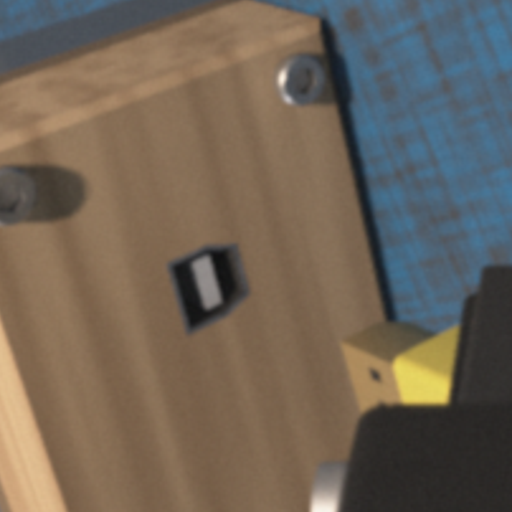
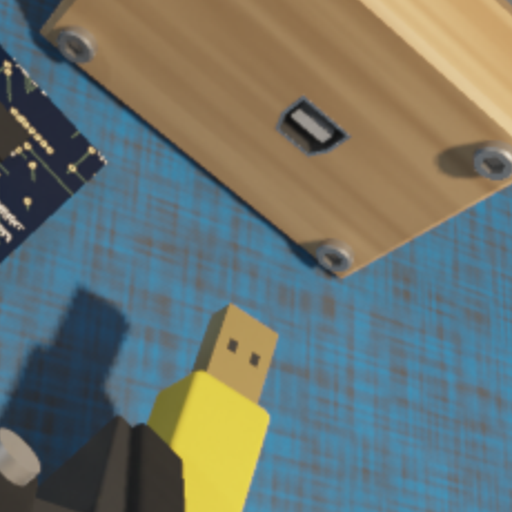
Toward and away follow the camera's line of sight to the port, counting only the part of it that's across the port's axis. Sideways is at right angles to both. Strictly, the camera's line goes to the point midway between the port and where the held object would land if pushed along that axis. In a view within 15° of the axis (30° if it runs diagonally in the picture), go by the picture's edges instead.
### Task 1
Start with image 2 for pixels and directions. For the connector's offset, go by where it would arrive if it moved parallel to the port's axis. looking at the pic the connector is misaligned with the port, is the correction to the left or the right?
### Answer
to the left
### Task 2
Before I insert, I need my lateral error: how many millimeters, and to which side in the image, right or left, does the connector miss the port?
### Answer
3.3 mm, right
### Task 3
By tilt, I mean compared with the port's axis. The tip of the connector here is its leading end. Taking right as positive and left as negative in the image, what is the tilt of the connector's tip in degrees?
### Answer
-6°
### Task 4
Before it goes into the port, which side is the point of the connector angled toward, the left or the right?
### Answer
It's angled toward the left.
